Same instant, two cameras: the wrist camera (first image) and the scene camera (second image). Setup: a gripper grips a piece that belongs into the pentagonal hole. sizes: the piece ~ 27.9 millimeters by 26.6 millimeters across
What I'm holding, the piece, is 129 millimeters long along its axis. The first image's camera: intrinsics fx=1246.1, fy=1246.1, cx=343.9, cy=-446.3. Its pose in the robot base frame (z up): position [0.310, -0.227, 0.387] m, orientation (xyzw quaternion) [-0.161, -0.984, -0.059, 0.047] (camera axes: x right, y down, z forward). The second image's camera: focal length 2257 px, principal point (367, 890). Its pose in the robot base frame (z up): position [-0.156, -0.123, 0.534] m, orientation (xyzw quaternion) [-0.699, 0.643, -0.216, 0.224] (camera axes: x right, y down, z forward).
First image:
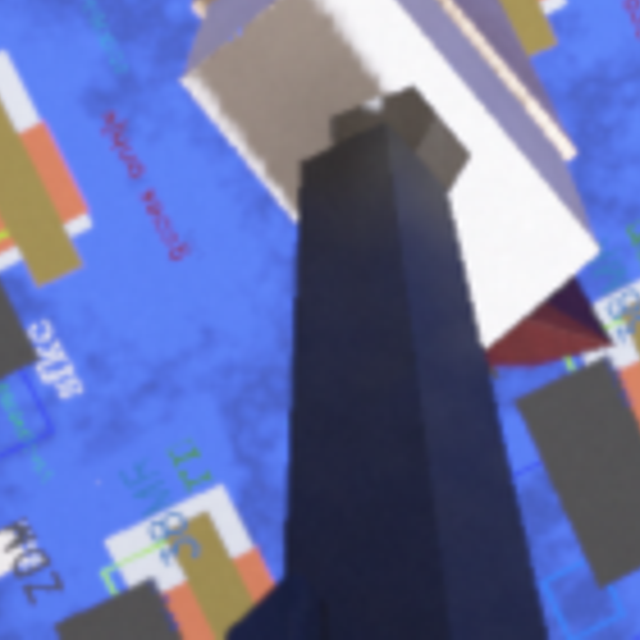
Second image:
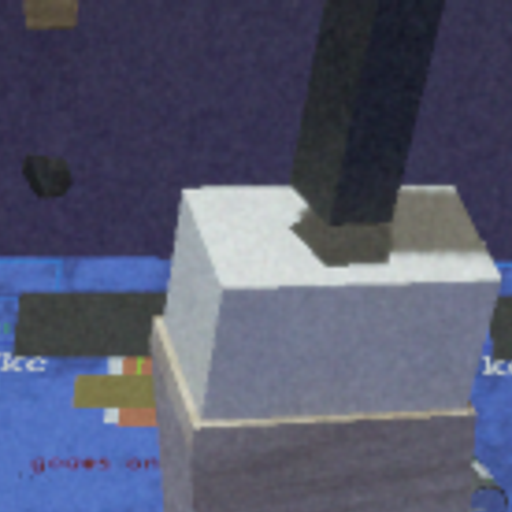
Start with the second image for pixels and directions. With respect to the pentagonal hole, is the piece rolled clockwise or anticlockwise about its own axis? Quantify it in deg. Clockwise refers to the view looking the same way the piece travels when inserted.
anticlockwise, 3°
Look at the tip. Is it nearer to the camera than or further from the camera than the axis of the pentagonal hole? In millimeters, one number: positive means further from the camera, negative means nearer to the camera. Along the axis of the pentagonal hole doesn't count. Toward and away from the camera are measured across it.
6
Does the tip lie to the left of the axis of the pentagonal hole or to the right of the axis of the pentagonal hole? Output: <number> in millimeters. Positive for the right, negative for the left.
-2
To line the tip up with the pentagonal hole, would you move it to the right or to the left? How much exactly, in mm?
right, 2 mm
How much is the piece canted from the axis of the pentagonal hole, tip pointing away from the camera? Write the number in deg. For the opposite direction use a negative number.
1
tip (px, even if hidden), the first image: (369, 198)
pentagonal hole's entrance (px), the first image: (395, 160)
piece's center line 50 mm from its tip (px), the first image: (382, 360)
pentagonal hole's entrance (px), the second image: (344, 236)
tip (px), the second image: (344, 198)
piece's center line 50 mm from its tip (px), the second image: (383, 22)
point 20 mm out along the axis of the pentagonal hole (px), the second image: (358, 169)
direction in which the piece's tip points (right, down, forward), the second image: [-0.19, 0.60, 0.78]
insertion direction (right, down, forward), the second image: [-0.18, 0.62, 0.76]
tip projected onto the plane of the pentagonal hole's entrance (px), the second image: (339, 222)
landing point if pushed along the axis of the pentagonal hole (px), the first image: (368, 180)
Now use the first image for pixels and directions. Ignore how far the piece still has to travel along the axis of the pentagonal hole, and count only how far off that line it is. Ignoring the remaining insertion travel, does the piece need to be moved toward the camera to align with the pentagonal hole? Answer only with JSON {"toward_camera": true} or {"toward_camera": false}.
{"toward_camera": true}
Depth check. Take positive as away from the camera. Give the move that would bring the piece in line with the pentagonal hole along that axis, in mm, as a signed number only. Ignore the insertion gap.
-3
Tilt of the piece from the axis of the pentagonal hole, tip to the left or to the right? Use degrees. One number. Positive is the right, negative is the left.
-1
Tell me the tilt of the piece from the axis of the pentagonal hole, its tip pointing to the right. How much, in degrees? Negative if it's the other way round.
-1
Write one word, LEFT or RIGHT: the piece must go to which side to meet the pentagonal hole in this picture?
RIGHT
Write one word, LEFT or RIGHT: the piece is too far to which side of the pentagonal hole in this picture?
LEFT
